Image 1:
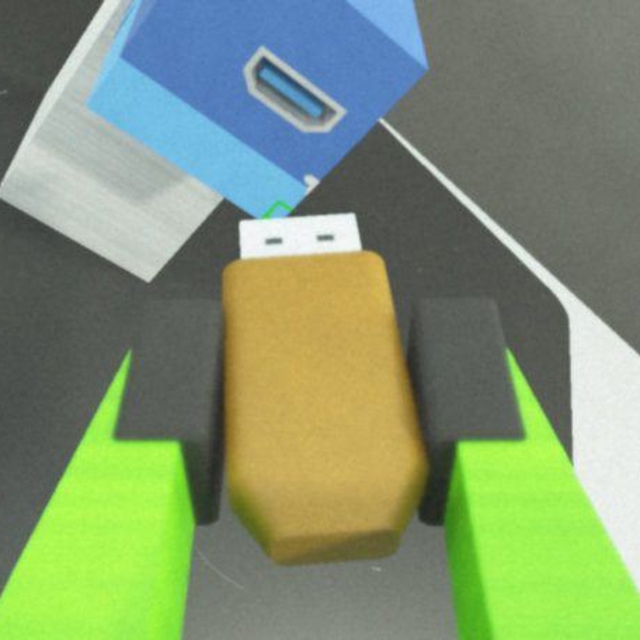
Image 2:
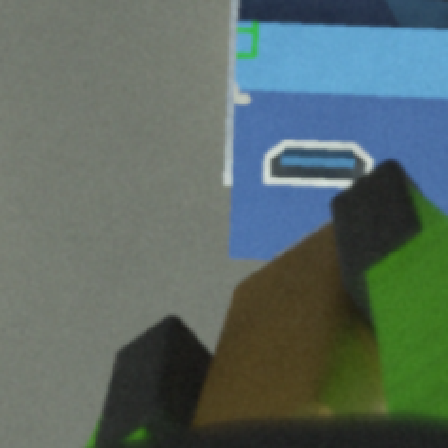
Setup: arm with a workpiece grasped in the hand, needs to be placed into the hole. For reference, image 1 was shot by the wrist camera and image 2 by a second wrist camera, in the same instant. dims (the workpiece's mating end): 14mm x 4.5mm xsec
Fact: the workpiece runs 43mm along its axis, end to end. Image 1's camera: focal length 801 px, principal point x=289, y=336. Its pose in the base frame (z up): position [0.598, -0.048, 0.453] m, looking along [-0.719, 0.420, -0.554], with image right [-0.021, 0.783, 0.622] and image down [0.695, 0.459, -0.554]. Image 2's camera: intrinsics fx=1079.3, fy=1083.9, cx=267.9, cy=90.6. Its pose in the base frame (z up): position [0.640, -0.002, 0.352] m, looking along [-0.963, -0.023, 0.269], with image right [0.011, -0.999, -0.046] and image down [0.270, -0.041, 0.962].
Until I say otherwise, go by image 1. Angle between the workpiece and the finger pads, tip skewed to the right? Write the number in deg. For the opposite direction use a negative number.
-5
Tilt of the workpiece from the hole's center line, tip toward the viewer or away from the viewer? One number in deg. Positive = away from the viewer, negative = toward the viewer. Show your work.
If it were straight, the workpiece would be seen about 36° from end-on
It's seen about 41° from end-on
Its tail end leans 41 - 36 = 5° away from the viewer, so its tip points toward the viewer
Answer: -5
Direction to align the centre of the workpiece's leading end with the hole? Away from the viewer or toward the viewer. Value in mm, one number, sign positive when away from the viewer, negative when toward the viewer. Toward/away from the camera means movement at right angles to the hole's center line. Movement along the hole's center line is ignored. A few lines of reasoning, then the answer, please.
Image 1: tip at x=297, y=230, hole at x=291, y=96
Image 2: tip at x=316, y=247, hole at x=318, y=163
Let g be the gap along the axis, d the offset away from image 1's camera, and s the offset to the right in image 1
s ≈ 1.4 mm
In image 1 it looks 16.0 mm out along the axis: 0.46 g + 0.89 d - 0.01 s = 16.0
In image 2 it looks 10.0 mm out along the axis: 0.34 g - 0.85 d + 0.4 s = 10.0
Solving: g = 31.7 mm, d = 1.6 mm
Answer: -1.6
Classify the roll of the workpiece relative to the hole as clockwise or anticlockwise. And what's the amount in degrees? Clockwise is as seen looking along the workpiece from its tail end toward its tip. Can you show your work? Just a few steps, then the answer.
Across its tip, its midline runs from x=241, y=234 to x=353, y=226
Matched to the hole, that would run from x=252, y=204 to x=339, y=254
So it's rolled about 40° anticlockwise
Answer: Anticlockwise, 40°
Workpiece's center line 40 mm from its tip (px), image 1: x=330, y=516
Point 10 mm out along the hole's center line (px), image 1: x=289, y=129
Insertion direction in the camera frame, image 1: [0.02, -0.69, 0.72]
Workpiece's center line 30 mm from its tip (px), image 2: x=296, y=373
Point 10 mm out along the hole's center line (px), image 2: x=322, y=187
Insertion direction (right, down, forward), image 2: [-0.01, -0.27, 0.96]
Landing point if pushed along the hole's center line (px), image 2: x=304, y=161
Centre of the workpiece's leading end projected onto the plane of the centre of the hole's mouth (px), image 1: x=300, y=105
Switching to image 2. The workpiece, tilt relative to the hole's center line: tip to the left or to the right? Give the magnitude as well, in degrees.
Right, 6°
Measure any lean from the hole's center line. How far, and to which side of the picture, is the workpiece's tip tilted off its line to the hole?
6° to the right
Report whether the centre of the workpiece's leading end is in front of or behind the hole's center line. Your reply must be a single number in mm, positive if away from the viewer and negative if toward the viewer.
-0.8
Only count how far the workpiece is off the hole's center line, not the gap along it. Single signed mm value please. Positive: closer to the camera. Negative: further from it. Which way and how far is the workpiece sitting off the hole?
0.8
